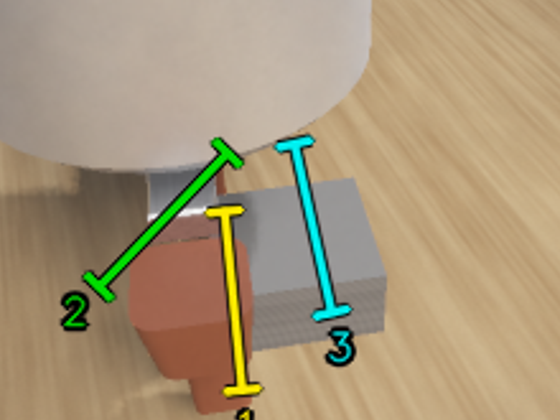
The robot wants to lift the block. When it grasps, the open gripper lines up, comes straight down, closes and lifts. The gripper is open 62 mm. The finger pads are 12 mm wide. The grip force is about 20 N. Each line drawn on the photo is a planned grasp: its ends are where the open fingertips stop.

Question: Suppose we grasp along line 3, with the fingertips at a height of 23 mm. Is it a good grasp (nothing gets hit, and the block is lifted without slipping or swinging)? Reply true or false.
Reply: false
